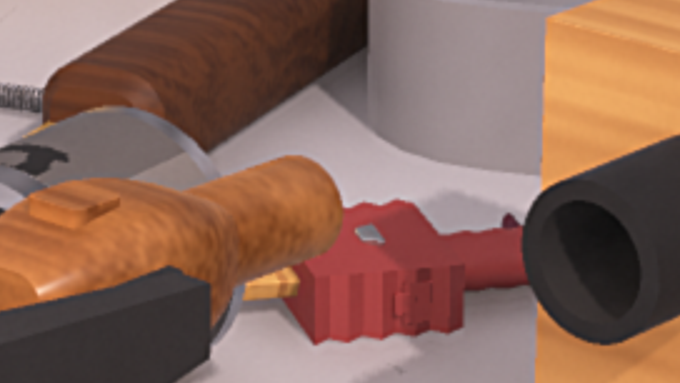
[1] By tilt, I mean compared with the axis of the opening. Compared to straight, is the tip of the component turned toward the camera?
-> No
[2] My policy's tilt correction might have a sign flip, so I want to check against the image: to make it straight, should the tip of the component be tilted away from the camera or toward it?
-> The tip should be tilted toward the camera.
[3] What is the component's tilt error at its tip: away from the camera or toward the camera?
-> The tip is off by 3° away from the camera.
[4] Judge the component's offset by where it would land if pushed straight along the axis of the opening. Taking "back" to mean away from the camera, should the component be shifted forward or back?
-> forward
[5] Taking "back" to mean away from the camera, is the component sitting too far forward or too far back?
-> too far back
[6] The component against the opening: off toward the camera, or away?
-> away
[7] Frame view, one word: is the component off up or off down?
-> up
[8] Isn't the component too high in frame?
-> Yes
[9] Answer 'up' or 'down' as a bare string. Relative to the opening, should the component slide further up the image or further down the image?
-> down
